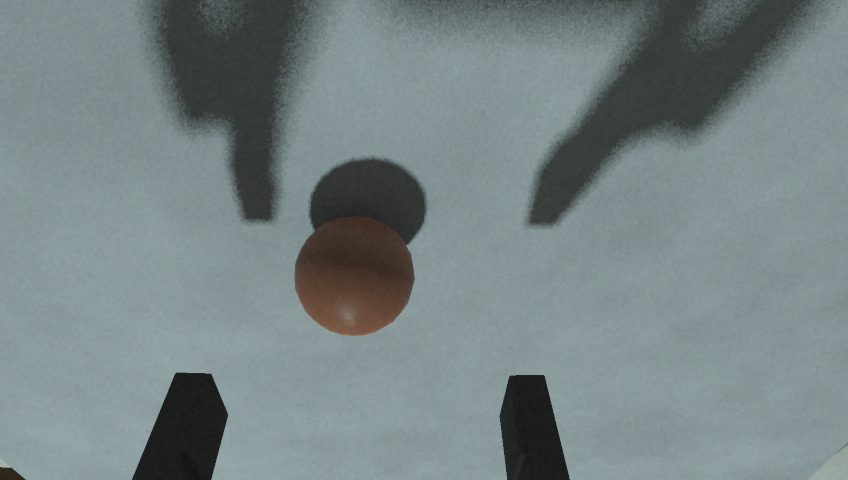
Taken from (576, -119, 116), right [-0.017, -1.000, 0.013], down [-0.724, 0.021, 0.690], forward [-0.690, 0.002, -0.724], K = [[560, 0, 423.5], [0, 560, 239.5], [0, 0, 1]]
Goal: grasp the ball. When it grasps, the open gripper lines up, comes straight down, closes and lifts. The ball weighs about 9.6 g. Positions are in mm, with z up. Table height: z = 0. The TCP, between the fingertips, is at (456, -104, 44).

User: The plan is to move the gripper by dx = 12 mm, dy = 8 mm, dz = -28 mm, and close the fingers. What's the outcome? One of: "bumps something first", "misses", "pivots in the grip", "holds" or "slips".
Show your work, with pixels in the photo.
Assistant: Open fingertips: (204, 276) and (465, 279)
Their height above the table: 17 mm
Way in: clear.
The fingers overlap it by 14 mm from their tips.
Width at the pads: 30 mm
Once gripped, the pads press on it about 10° from head-on.
Weight: about 9.6 g
Center of mass: (355, 275), 1 mm horizontally from the middle of where it's gripped
The pads can hold that.
Answer: holds
